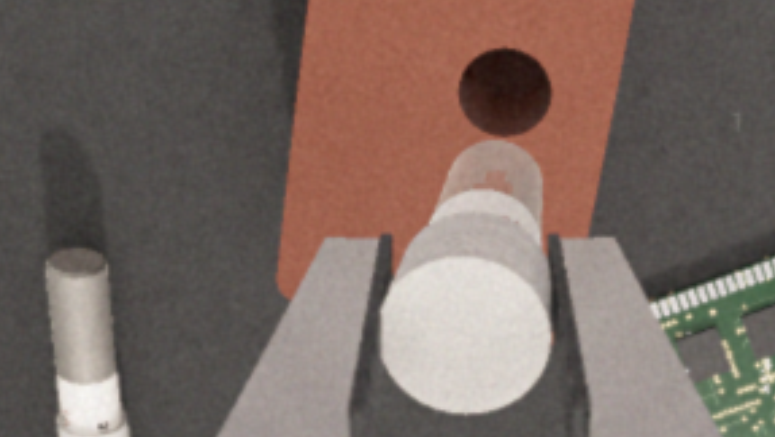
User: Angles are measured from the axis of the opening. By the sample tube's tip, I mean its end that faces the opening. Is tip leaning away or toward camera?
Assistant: away
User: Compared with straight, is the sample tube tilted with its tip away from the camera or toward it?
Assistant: It's tilted with its tip away from the camera.
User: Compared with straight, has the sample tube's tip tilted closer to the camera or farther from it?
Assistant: Farther from the camera.
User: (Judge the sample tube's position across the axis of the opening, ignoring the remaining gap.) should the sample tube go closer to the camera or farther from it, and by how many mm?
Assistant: closer to the camera, 3.8 mm
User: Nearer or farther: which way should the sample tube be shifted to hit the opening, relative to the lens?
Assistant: Nearer
